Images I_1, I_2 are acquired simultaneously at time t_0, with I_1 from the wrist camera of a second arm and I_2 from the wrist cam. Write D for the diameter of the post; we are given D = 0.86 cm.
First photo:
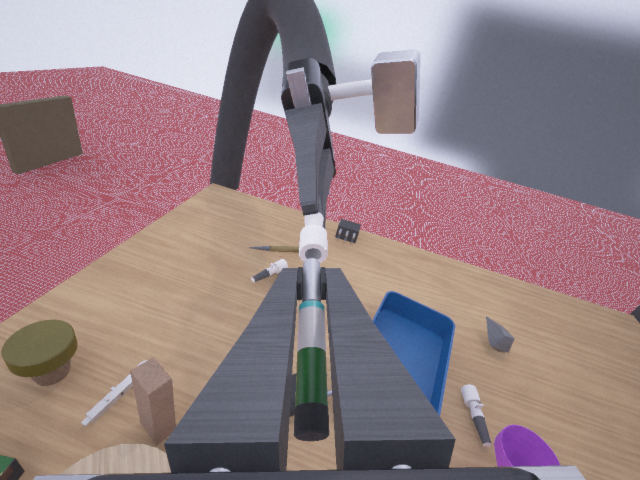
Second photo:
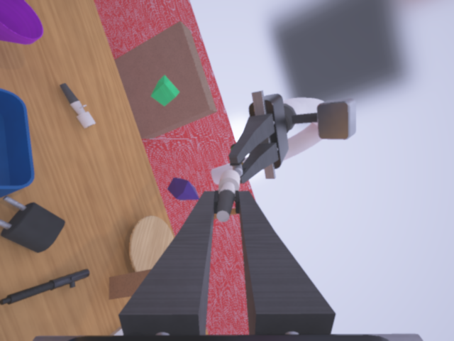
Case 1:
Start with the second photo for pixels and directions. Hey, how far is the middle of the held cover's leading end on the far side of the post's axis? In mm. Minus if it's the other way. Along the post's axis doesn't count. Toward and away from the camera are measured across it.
0

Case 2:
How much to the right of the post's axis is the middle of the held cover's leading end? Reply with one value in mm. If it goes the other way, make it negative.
-6

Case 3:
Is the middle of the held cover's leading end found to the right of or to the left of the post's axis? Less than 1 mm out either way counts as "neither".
left

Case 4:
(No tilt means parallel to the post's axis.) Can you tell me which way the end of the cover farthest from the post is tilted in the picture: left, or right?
Left
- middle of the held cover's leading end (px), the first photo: (313, 254)
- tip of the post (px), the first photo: (311, 262)
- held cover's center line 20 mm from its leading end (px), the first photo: (313, 231)
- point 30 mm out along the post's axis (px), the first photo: (311, 222)
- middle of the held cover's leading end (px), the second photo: (230, 178)
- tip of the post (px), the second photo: (237, 172)
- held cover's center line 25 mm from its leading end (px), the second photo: (227, 192)
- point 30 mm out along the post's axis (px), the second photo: (239, 188)
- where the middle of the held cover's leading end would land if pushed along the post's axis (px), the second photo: (230, 173)
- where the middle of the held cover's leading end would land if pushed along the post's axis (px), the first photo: (313, 270)

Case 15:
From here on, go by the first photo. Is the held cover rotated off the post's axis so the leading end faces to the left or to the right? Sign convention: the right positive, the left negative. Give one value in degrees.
-1
